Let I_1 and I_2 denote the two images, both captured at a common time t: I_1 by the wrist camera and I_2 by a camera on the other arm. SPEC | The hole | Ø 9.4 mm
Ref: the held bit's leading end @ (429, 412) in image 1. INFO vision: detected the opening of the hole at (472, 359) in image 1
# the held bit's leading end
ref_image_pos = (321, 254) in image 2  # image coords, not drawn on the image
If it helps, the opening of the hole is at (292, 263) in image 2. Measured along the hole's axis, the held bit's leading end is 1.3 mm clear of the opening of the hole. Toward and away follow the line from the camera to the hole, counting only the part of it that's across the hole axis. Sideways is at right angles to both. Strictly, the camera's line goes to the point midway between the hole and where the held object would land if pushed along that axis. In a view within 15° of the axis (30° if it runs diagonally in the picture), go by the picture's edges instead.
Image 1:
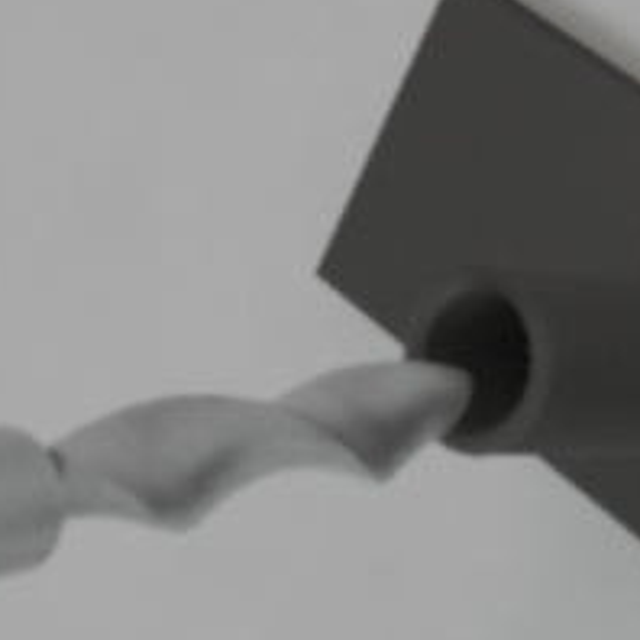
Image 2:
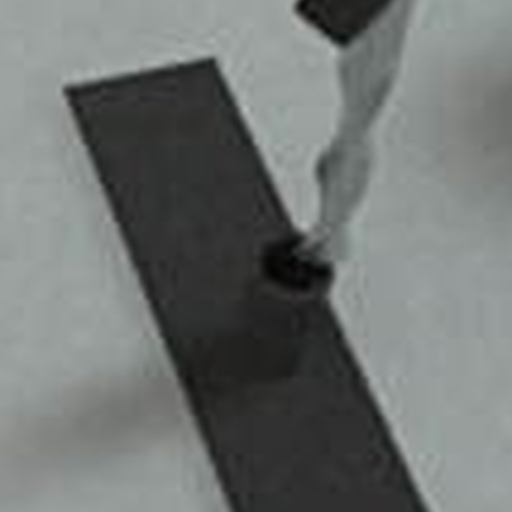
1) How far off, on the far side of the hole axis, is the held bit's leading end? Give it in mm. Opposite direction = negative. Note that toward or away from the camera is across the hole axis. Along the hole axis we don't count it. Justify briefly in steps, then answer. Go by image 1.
Image 1: leading end at (429, 412), hole at (472, 359)
Image 2: leading end at (321, 254), hole at (292, 263)
Let g be the gap along the axis, d the offset away from image 1's camera, and s the offset downward in image 1
s ≈ 3.6 mm
In image 1 it looks 2.7 mm out along the axis: 0.64 g + 0.77 d - 0.01 s = 2.7
In image 2 it looks 2.8 mm out along the axis: 0.55 g - 0.29 d + 0.78 s = 2.8
Solving: g = 1.3 mm, d = 2.5 mm
Answer: 2.5
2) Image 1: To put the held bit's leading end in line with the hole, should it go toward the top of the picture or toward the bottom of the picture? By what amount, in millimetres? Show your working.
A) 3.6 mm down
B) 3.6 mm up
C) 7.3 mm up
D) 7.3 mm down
Leading end at (429, 412), hole at (472, 359)
Gap along the axis ≈ 1.3 mm
Pushed straight in, it lands at (443, 412)
Its miss has a component of 53.7 px toward the bottom of the picture
Scale that way ≈ 15.06 px/mm
Offset = 53.7 / 15.06 = 3.6 mm
Answer: B
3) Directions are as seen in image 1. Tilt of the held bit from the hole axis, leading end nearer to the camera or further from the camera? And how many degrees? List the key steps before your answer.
If it were straight, the held bit would be seen about 41° from end-on
It's seen about 34° from end-on
Its rear end leans 41 - 34 = 7° nearer to the camera, so its leading end points further from the camera
Answer: 7° further
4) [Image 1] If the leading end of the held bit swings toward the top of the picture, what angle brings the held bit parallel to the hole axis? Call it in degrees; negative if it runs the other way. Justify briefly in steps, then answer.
Leading end at (429, 412)
30 mm back along its center line: (137, 472)
If it were straight, that would be at (88, 410)
The difference has a component of 60.8 px toward the bottom of the picture
At about 17.61 px/mm, that's 60.8 / 17.61 = 3.5 mm
Its rear end leans asin(3.5 / 30) = 7° that way, so its leading end points toward the top of the picture
Answer: -7
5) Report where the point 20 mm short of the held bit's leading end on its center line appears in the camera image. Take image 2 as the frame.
(343, 163)
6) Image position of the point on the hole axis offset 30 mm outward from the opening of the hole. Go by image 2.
(332, 152)
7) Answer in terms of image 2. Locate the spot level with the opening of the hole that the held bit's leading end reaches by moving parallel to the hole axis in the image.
(320, 259)
